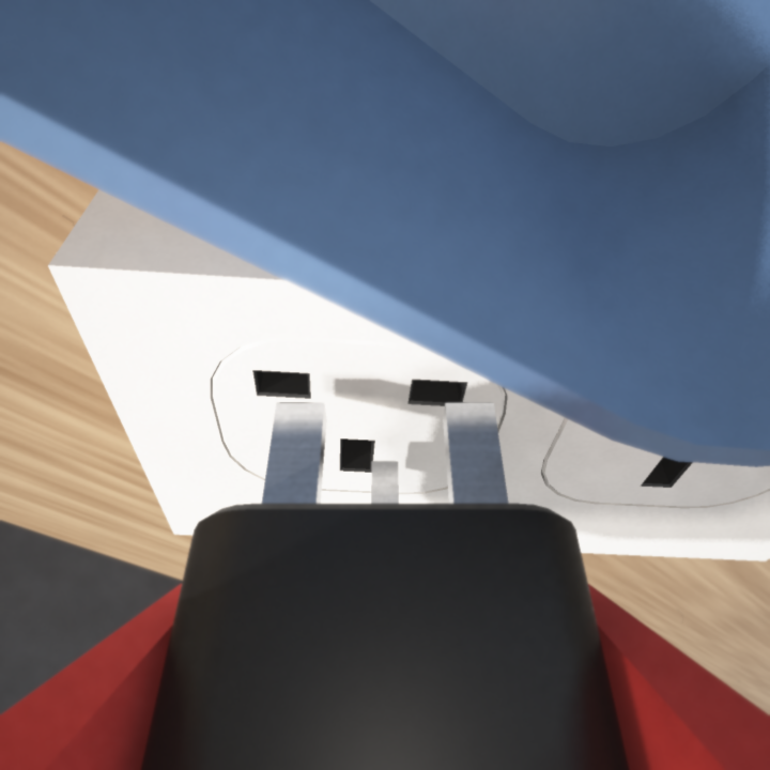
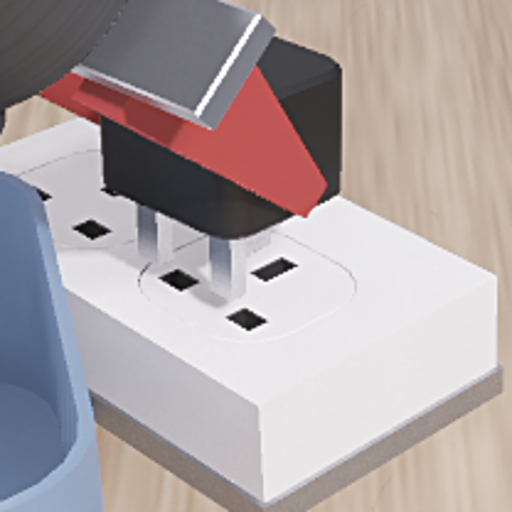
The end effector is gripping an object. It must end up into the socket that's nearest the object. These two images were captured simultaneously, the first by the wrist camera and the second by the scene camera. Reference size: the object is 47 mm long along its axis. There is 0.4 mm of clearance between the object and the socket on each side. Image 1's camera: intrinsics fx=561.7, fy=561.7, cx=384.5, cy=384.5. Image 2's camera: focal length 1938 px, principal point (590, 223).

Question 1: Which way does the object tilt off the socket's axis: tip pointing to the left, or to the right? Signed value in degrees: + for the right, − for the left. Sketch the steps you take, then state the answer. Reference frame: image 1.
Tip at (384, 446)
30 mm back along its center line: (384, 672)
If it were straight, that would be at (380, 668)
The difference has a component of 4.9 px to the right
At about 8.88 px/mm, that's 4.9 / 8.88 = 0.6 mm
Its rear end leans asin(0.6 / 30) = 1° that way, so its tip points to the left
=> -1
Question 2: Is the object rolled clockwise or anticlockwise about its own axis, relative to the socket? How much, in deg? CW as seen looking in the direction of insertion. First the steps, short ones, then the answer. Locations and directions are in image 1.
Across its tip, its midline runs from (288, 446) to (481, 446)
Matched to the socket, that would run from (287, 443) to (480, 449)
So it's rolled about 4° anticlockwise
=> Anticlockwise, 4°
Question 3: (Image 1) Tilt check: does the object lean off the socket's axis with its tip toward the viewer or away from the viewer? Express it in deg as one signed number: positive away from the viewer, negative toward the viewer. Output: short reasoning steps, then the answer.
If it were straight, the object would be seen about 55° from end-on
It's seen about 58° from end-on
Its rear end leans 58 - 55 = 3° away from the viewer, so its tip points toward the viewer
=> -3
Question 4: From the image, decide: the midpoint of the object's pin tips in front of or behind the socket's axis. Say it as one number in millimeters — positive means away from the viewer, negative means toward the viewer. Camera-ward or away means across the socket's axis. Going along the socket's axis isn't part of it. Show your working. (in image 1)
Image 1: tip at (384, 446), socket at (358, 429)
Image 2: tip at (225, 261), socket at (247, 282)
Let g be the gap along the axis, d the offset away from image 1's camera, and s the offset to the right in image 1
s ≈ 4.1 mm
In image 1 it looks 2.3 mm out along the axis: 0.8 g + 0.6 d - 0.02 s = 2.3
In image 2 it looks -4.4 mm across the axis (right is positive): 0.76 d - 0.64 s = -4.4
Solving: g = 4.7 mm, d = -2.3 mm
=> -2.3
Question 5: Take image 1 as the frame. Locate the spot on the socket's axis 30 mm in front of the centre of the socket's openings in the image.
(346, 630)
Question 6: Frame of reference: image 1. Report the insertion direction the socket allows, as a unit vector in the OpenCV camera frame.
[0.02, -0.75, 0.66]
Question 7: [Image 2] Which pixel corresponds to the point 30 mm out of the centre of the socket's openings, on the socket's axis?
(240, 159)
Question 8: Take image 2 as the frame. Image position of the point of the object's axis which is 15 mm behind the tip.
(223, 198)
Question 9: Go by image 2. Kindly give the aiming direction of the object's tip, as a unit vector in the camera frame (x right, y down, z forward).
[-0.06, 0.89, 0.45]
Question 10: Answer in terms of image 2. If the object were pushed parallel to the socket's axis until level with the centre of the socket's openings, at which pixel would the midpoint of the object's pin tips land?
(226, 279)
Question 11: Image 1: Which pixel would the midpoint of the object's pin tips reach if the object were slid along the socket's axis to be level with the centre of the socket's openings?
(385, 421)
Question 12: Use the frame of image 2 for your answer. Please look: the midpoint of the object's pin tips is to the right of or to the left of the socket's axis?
Left
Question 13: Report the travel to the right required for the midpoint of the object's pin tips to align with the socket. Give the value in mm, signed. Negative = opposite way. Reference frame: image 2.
+4.4
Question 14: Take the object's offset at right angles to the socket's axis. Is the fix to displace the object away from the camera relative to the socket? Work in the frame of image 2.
No
